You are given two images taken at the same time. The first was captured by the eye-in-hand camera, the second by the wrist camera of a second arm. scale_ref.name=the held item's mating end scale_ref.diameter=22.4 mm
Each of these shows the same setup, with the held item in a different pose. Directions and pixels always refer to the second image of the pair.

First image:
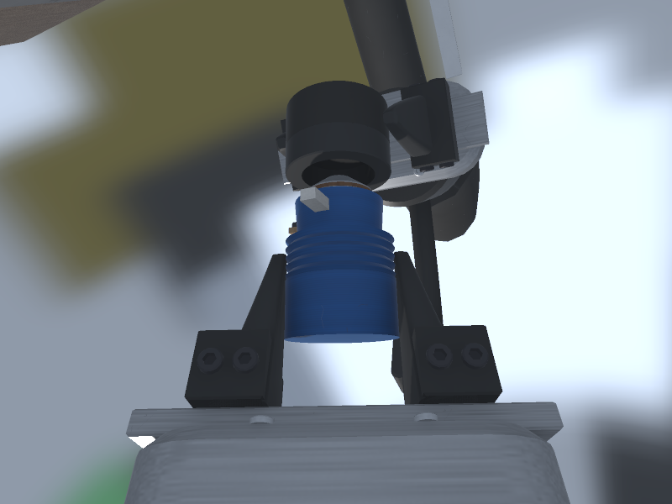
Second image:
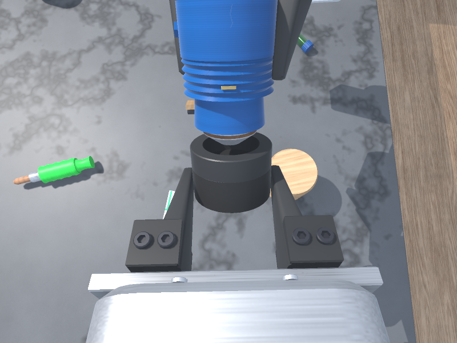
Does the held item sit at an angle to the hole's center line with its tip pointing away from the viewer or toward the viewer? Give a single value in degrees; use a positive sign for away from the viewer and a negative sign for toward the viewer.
0
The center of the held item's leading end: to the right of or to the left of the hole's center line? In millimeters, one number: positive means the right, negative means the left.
-0.3
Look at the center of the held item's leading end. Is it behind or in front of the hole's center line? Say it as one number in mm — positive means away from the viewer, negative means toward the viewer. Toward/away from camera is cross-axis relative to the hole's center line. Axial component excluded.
-0.8
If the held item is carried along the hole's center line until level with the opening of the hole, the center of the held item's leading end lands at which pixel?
(230, 143)

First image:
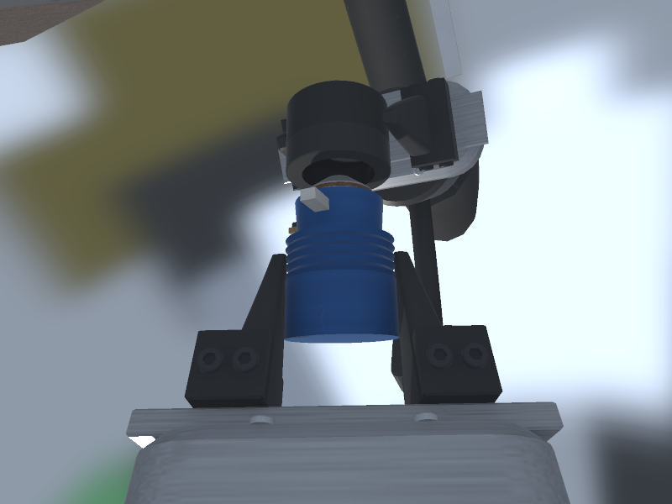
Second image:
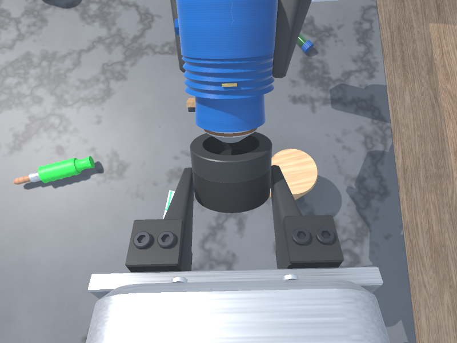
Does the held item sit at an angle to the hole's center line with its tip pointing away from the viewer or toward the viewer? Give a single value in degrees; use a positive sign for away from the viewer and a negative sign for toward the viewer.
0
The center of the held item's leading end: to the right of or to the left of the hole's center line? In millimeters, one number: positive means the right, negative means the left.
0.0
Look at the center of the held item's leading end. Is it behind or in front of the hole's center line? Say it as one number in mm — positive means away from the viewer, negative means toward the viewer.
0.0
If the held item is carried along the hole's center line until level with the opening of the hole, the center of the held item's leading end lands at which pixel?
(230, 143)

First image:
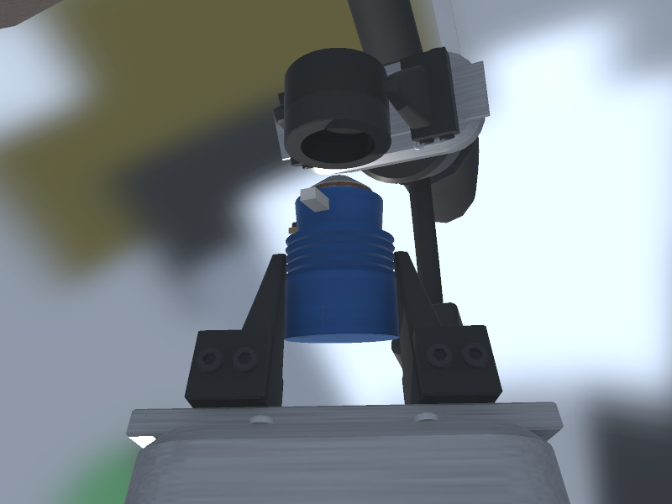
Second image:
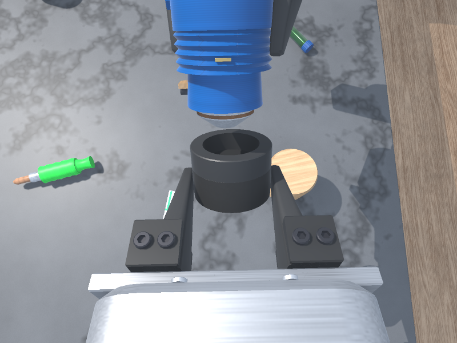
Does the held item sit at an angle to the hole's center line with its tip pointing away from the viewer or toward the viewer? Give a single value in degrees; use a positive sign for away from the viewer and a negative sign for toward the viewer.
-2
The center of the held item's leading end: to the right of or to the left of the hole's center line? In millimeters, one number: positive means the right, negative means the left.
-1.9
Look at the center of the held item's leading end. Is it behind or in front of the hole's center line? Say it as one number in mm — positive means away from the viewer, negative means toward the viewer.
-4.4
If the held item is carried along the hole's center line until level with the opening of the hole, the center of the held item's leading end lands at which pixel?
(226, 147)

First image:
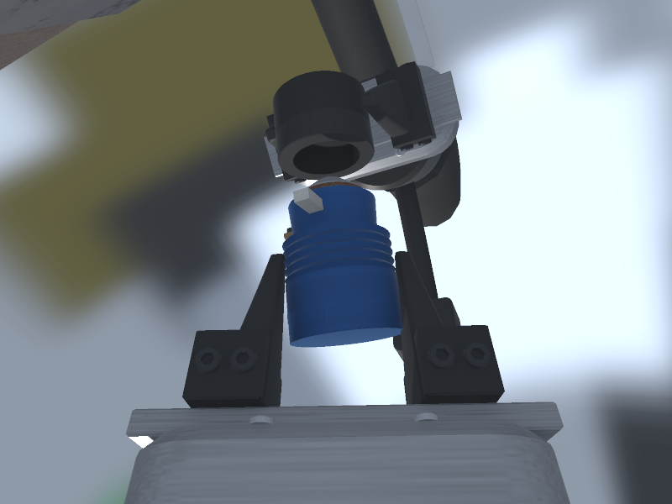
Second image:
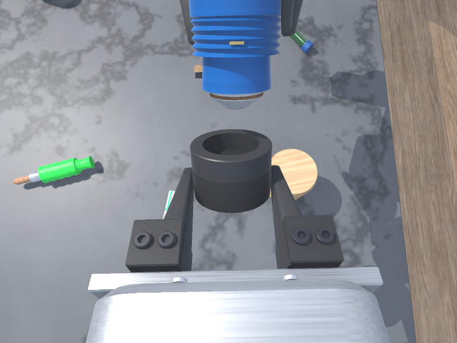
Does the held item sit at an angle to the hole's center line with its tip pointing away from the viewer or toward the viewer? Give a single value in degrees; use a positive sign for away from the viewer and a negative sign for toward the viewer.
-2
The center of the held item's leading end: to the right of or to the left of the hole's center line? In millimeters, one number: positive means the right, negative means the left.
2.8
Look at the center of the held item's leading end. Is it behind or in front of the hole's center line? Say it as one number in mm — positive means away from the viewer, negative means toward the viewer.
7.8
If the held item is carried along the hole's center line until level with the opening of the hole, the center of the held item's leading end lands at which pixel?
(237, 136)

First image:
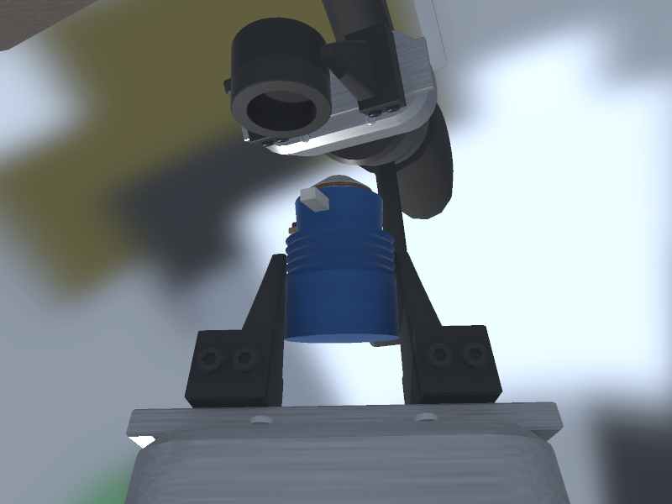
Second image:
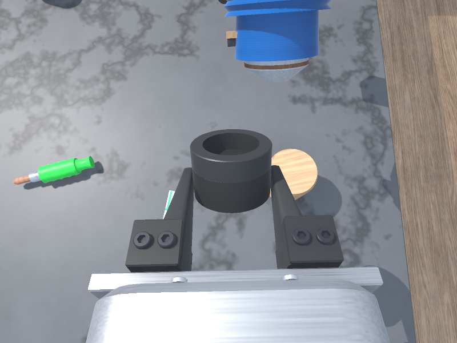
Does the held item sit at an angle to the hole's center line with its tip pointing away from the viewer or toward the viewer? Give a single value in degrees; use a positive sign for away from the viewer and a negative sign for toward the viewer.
-1
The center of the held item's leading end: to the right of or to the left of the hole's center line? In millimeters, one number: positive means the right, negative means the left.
17.4
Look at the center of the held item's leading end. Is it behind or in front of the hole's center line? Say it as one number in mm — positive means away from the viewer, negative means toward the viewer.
-5.6
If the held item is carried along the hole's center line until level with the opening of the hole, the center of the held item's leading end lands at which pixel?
(272, 148)
